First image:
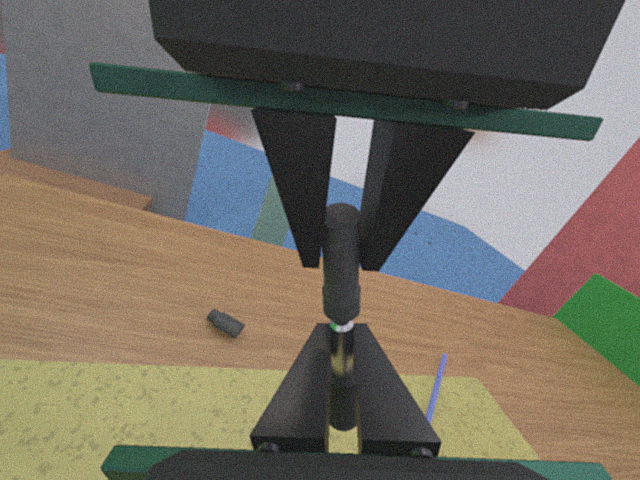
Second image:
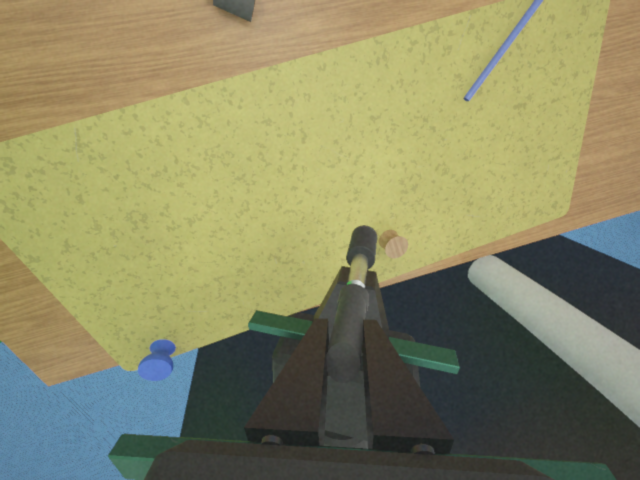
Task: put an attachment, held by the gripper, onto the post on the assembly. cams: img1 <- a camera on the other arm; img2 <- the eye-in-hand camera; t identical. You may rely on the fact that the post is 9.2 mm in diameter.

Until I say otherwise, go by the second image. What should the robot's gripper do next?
It's lined up and straight, so push it straight on.
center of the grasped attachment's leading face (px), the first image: [341, 309]
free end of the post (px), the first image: [341, 320]
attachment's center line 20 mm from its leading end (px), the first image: [341, 265]
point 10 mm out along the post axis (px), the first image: [341, 299]
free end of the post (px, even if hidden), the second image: [355, 289]
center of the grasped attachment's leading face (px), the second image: [354, 295]
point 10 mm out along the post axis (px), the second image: [352, 302]
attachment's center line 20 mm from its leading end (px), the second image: [349, 325]
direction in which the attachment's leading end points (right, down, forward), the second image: [0.21, -0.45, 0.87]
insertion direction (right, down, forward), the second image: [0.21, -0.45, 0.87]
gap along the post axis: 5 mm
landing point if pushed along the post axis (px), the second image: [355, 288]
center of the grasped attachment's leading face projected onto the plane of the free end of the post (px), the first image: [341, 319]
